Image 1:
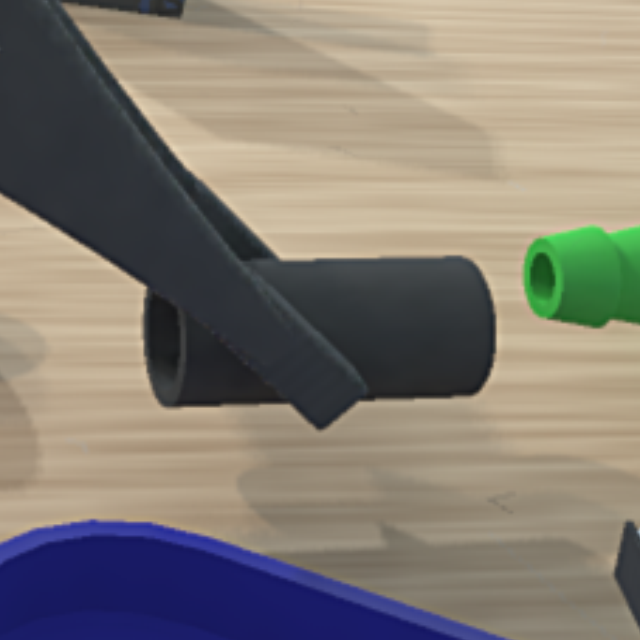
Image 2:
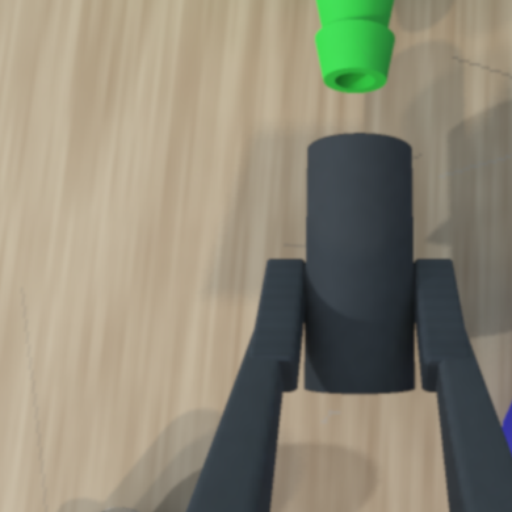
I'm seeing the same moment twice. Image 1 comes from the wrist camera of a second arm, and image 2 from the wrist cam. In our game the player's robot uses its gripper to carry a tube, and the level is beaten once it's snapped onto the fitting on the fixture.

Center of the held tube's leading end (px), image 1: (465, 326)
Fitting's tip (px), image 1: (542, 278)
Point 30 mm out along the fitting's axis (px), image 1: (306, 283)
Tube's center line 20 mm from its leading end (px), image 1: (308, 330)
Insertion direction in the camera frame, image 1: [0.98, -0.01, 0.19]
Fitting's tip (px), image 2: (355, 81)
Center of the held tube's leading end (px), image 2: (359, 149)
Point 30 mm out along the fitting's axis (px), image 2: (354, 274)
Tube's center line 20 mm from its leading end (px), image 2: (359, 271)
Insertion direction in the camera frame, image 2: [0.00, -0.99, 0.15]
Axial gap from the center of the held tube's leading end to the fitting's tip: 9.0 mm
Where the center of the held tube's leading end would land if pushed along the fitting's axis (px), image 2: (359, 96)
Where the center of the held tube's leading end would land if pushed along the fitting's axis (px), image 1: (534, 324)

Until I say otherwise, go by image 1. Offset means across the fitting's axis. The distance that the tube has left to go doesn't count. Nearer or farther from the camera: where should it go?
nearer

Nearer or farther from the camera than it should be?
farther

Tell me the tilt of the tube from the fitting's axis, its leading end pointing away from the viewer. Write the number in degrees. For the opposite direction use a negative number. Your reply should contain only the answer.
0.0

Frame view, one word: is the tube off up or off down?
down

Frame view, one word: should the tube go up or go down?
up
